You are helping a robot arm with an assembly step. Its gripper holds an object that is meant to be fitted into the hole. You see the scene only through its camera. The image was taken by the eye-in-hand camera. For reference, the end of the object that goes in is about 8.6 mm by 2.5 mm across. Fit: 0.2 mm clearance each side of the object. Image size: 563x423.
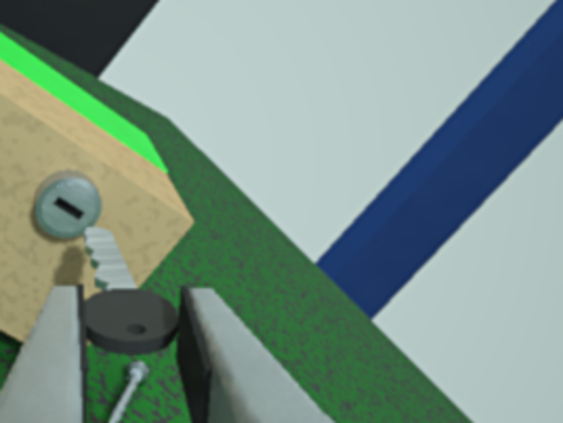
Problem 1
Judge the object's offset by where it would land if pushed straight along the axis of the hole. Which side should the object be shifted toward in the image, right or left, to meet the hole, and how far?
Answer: Left, 3.9 mm
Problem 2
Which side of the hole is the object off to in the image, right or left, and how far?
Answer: Right, 3.9 mm
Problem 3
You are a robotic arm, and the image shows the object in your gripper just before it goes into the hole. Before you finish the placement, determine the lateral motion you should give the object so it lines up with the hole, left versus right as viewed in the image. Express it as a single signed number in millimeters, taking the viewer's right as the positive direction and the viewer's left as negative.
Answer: -3.9 mm
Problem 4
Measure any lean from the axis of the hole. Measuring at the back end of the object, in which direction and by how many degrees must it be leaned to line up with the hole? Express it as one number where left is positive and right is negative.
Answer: +2.1°
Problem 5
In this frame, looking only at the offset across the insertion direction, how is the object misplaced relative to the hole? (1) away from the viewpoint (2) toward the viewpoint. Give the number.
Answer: 1
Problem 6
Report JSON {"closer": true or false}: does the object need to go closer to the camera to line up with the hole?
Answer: {"closer": true}
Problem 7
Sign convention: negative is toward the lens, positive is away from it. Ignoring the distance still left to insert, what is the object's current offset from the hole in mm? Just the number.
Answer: 3.1
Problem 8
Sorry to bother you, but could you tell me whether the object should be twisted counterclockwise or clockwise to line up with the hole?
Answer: Clockwise
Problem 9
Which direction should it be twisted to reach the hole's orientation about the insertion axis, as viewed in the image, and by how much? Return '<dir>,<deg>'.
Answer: clockwise,35.6
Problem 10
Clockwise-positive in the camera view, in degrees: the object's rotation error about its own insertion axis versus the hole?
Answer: -35.6°
